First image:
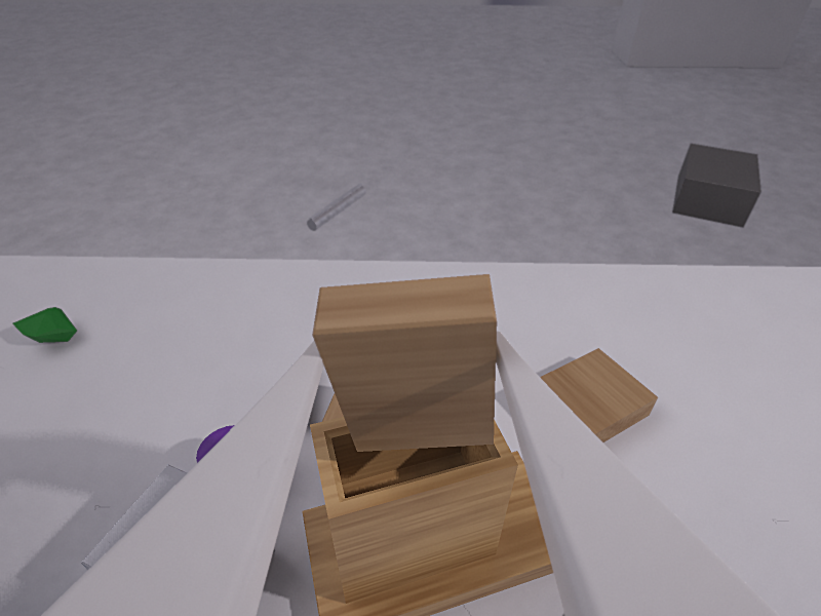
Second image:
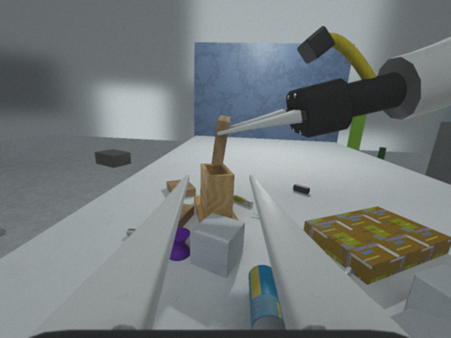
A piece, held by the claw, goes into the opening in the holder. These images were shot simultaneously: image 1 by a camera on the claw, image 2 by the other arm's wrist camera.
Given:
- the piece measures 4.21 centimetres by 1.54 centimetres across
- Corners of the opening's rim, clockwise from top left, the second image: [205, 164], [220, 164], [228, 173], [211, 174]
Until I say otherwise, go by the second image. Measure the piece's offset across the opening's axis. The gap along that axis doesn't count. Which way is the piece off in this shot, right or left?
It's off to the right.
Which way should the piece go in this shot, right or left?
It should go left.
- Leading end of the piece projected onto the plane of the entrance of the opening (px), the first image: [423, 449]
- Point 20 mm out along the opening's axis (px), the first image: [410, 406]
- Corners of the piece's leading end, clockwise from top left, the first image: [363, 412], [485, 404], [490, 443], [360, 450]
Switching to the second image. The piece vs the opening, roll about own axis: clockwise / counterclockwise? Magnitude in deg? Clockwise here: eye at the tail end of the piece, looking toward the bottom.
Clockwise, 17 degrees
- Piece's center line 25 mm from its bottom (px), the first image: [416, 382]
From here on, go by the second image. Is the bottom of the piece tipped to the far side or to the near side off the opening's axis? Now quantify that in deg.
Far side, 7 degrees
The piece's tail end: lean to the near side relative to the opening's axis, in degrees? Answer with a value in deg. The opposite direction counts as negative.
7
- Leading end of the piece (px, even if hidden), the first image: [424, 427]
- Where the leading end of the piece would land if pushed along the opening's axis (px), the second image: [218, 168]
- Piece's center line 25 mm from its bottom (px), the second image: [220, 142]
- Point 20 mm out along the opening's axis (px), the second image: [216, 155]
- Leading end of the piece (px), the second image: [218, 159]
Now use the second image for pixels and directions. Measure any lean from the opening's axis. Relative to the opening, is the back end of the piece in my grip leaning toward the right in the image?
Yes
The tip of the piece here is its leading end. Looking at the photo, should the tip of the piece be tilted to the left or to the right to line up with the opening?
To the right.
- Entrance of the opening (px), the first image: [410, 444]
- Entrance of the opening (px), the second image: [216, 168]
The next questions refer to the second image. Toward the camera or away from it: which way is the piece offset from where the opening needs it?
Away
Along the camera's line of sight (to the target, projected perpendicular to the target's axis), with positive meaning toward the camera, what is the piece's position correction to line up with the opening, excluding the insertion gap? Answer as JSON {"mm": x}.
{"mm": 4.2}
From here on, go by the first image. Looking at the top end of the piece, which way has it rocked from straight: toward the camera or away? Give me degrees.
Toward the camera, 7°
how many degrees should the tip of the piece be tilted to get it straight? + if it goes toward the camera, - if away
+7°
